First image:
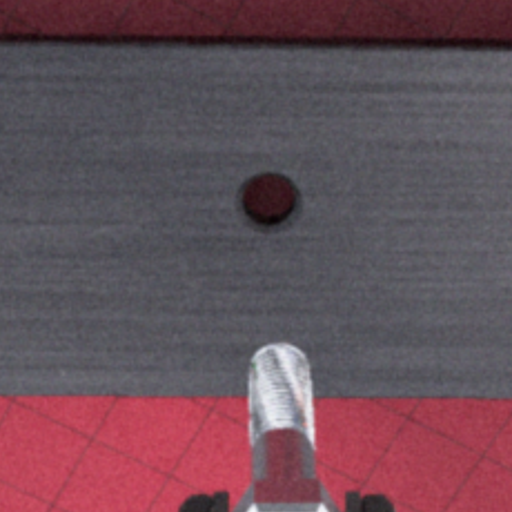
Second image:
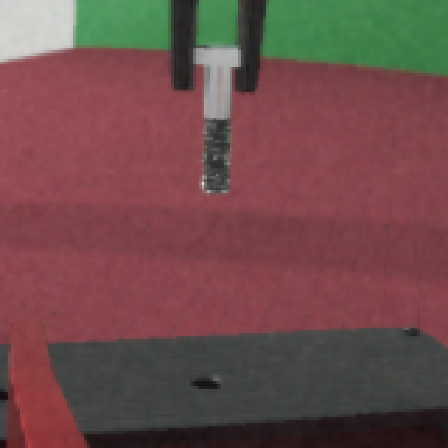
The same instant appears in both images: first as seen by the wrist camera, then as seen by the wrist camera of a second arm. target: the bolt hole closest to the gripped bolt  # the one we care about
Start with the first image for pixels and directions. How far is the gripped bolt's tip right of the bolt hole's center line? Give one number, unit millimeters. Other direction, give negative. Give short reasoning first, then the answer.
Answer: Tip at [279, 368], bolt hole at [268, 203]
Gap along the axis ≈ 44.1 mm
Pushed straight in, it lands at [277, 203]
Its miss has a component of 8.3 px right
Scale that way ≈ 7.87 px/mm
Offset = 8.3 / 7.87 = 1.1 mm
Answer: 1.1
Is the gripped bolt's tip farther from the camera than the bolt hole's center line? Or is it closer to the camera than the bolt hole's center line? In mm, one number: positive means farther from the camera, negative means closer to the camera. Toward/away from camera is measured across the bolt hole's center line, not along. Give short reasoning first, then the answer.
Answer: The first image: tip at [279, 368], bolt hole at [268, 203]
The second image: tip at [215, 192], bolt hole at [206, 381]
Let g be the gap along the axis, d the offset away from the first image's camera, and s the offset to the right in the first image
s ≈ 1.1 mm
In the first image it looks 16.4 mm out along the axis: 0.37 g + 0.93 d - 0.01 s = 16.4
In the second image it looks 40.1 mm out along the axis: 0.91 g + 0.38 d - 0.14 s = 40.1
Solving: g = 44.2 mm, d = 0.1 mm
Answer: 0.1
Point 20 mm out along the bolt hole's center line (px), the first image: [268, 268]
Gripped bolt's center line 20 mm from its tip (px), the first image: [283, 479]
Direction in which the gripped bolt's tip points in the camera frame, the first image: [-0.02, -0.35, 0.94]
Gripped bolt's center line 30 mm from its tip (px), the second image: [219, 50]
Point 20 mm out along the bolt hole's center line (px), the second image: [212, 298]
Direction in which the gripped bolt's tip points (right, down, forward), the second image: [0.01, 0.93, 0.36]
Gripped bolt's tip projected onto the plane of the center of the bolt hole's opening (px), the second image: [201, 381]
